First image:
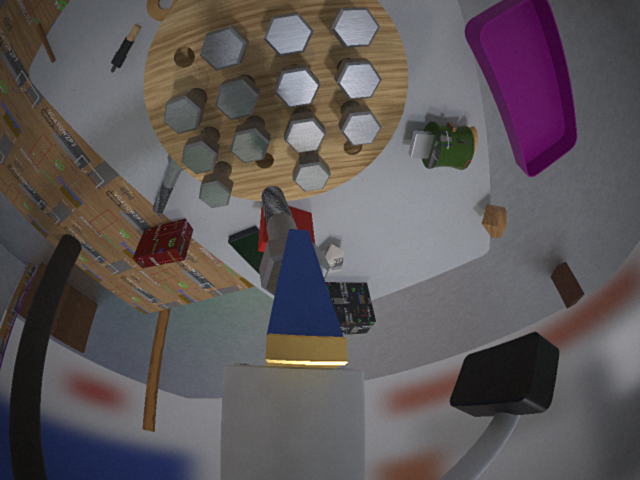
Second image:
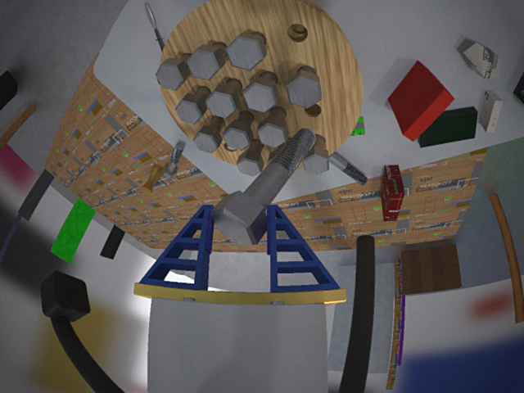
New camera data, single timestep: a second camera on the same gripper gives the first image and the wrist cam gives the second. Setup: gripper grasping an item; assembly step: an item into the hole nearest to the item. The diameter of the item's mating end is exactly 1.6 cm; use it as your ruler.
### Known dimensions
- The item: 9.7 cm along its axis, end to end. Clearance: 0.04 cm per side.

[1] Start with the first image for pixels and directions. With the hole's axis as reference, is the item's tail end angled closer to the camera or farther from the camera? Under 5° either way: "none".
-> closer
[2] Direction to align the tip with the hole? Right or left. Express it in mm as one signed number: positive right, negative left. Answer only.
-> -8.5
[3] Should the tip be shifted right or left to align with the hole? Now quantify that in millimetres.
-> 8.5 mm left
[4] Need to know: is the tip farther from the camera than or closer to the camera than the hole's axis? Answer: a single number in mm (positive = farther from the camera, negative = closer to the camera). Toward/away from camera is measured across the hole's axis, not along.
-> -4.0
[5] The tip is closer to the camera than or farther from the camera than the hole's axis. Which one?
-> closer
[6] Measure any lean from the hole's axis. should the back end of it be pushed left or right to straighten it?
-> left
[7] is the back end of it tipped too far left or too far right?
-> right
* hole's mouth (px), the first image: (264, 160)
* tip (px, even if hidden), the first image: (272, 195)
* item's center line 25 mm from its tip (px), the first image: (276, 209)
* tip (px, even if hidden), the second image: (306, 136)
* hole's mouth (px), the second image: (312, 110)
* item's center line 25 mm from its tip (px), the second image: (293, 153)
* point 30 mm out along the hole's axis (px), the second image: (311, 128)
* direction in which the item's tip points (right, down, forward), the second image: [0.51, -0.64, 0.57]
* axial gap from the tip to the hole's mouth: 53.9 mm
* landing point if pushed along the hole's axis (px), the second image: (310, 102)
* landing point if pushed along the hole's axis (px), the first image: (274, 157)
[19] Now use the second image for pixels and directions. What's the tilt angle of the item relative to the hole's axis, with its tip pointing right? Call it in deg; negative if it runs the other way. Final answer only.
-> 18
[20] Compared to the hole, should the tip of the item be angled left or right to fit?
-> Left.
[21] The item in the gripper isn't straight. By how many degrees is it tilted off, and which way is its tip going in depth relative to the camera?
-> 8°, tip away from the camera
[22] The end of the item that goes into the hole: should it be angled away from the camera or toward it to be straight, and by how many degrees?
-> Toward the camera, 8°
